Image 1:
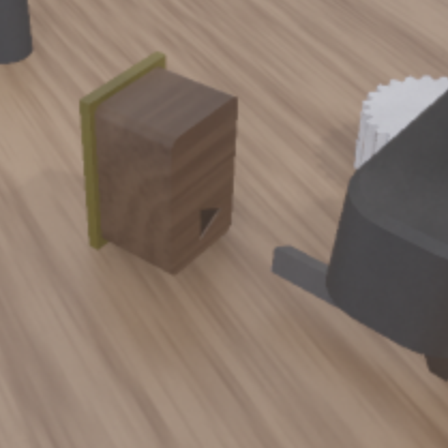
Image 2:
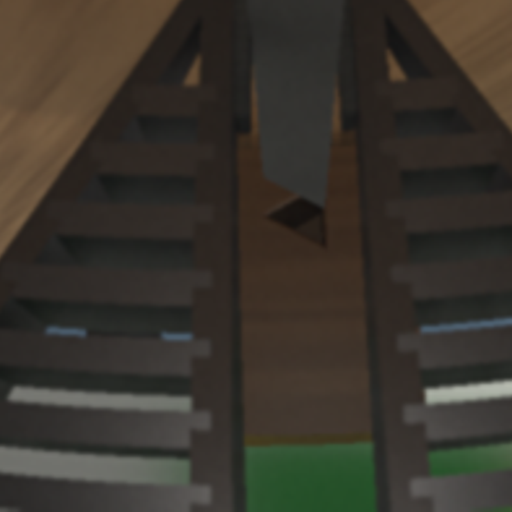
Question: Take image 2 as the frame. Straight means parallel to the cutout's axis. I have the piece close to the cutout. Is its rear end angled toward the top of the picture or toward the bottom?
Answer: Top
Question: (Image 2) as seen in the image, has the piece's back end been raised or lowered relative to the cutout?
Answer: it's been raised.
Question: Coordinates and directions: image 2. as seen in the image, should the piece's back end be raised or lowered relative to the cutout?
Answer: it should be lowered.
